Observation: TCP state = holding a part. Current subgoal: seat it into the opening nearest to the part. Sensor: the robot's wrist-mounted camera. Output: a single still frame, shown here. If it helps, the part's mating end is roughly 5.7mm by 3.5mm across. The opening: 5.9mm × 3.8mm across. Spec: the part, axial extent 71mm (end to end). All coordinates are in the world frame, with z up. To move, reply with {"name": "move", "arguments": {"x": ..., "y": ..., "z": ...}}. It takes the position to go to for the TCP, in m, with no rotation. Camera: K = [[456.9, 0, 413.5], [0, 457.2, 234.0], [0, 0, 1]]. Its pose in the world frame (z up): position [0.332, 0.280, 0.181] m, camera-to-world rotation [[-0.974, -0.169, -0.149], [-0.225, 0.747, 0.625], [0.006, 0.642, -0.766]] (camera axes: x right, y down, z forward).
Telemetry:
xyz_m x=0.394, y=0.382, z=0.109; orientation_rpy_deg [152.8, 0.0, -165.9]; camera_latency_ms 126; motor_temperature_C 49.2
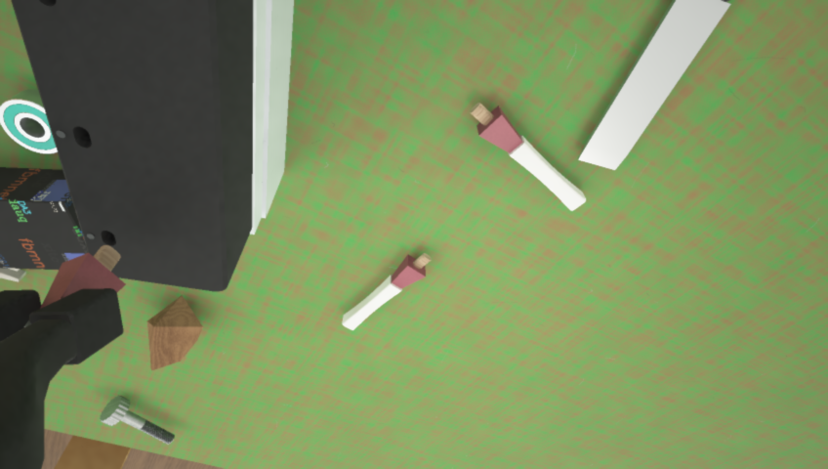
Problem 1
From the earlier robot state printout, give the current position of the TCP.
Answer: x=0.394, y=0.382, z=0.109
